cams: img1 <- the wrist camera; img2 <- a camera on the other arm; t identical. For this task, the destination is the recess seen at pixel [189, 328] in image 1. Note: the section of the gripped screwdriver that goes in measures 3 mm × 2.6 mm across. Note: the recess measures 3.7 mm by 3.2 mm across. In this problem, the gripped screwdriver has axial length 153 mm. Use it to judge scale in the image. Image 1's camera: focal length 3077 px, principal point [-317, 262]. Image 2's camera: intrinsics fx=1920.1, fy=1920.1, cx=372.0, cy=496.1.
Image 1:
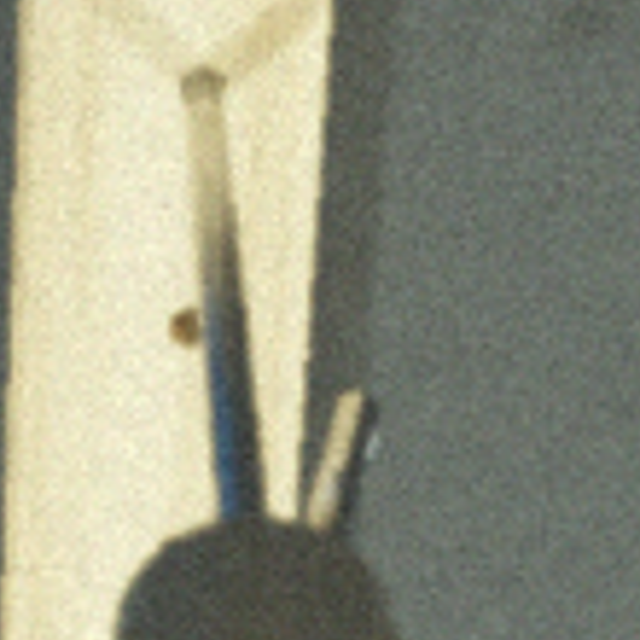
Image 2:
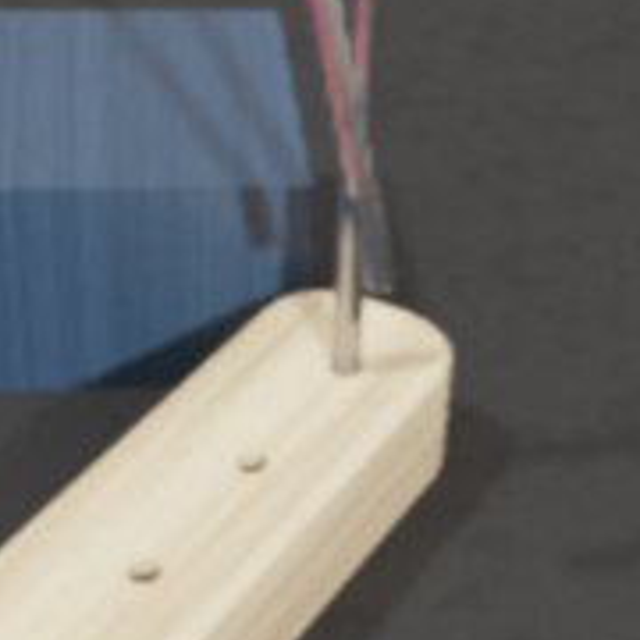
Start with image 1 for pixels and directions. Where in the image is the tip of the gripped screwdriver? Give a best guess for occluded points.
[360, 408]

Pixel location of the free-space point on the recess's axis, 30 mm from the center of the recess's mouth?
[202, 515]

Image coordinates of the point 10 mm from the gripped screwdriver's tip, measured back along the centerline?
[340, 489]

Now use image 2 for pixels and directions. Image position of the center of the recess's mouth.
[251, 462]

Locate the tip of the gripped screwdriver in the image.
[381, 285]

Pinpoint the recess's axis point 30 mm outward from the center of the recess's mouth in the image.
[256, 186]

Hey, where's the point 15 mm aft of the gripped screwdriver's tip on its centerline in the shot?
[350, 135]

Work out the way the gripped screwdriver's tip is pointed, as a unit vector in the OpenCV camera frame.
[0.18, 0.77, 0.62]

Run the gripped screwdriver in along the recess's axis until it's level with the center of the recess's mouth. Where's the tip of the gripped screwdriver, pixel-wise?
[368, 475]

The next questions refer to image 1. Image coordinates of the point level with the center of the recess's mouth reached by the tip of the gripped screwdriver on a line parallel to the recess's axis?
[338, 282]

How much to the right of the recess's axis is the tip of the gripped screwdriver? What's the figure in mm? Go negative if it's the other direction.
+11

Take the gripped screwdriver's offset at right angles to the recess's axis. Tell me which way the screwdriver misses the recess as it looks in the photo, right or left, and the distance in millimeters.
Right, 11 millimeters

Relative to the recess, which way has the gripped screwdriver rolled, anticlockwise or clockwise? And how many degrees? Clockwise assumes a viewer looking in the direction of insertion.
Can't tell exactly from this view: somewhere between 9° clockwise and 28° anticlockwise. A closer look or another angle would help.

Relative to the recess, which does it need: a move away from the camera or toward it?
away

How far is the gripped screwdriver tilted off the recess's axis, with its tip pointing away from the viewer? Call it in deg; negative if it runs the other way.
-5

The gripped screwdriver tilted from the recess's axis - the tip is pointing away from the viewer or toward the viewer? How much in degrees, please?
Toward, 5°

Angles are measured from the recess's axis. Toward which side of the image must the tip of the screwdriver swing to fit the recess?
Left

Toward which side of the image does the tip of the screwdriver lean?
Right

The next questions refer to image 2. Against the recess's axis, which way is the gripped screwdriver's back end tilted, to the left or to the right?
Left

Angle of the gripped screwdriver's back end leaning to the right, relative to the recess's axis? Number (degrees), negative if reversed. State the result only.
-13
